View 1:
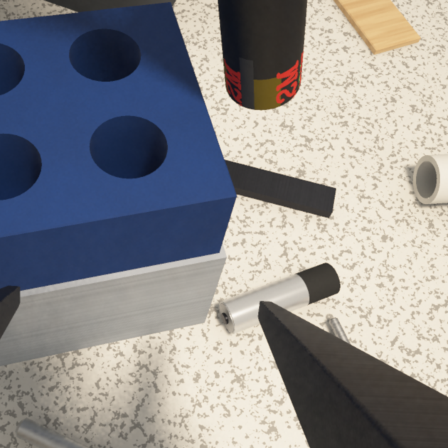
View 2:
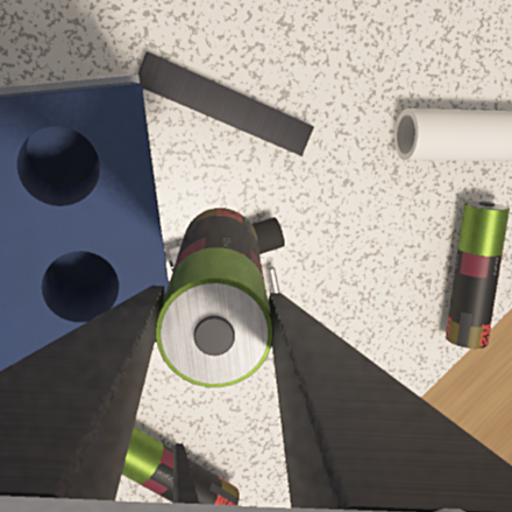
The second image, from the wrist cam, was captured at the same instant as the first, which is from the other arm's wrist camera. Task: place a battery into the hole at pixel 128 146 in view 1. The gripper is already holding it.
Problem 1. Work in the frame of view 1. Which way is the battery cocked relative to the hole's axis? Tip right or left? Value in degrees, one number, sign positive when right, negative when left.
12
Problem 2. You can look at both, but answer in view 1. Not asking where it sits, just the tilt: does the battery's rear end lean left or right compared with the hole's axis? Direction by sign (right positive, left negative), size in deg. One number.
-12
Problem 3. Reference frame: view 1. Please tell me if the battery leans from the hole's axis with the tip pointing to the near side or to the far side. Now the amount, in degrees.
2° to the far side
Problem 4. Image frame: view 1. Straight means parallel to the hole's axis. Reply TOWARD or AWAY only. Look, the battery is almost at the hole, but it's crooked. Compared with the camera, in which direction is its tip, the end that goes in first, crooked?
AWAY
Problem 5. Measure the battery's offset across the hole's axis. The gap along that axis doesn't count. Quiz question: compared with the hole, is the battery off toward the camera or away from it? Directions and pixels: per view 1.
Away from it
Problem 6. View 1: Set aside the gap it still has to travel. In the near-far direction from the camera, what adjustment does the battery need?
Move it nearer the camera.
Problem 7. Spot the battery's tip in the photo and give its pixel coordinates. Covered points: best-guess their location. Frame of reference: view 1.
(262, 81)
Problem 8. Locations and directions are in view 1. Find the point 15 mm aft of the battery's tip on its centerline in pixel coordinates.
(262, 39)
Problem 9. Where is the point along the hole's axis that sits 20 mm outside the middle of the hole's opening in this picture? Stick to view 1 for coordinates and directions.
(128, 94)
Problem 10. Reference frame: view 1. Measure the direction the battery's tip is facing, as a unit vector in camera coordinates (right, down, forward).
[0.14, 0.42, 0.90]
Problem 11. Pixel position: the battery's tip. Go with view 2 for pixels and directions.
(220, 243)
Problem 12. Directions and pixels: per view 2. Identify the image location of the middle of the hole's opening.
(80, 287)
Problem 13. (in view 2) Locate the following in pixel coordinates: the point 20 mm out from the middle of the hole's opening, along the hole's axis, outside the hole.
(80, 311)
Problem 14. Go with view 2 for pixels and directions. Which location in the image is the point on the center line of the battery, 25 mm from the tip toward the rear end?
(218, 267)
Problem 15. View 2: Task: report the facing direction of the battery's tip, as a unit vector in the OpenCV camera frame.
[-0.04, -0.26, 0.97]
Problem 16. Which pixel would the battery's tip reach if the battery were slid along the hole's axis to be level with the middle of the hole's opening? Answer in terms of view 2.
(214, 237)
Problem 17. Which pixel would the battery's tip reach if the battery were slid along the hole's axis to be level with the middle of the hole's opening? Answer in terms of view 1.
(257, 101)
